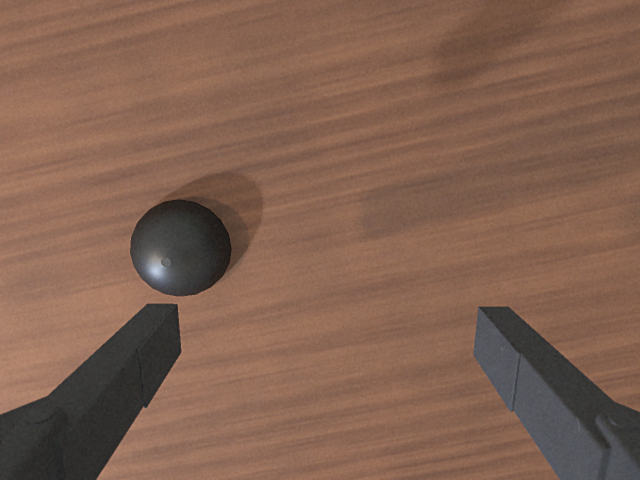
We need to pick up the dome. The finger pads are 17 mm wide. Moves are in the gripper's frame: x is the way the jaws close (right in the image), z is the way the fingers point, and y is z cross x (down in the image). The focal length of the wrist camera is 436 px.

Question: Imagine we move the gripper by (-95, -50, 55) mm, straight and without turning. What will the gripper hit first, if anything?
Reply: Nothing
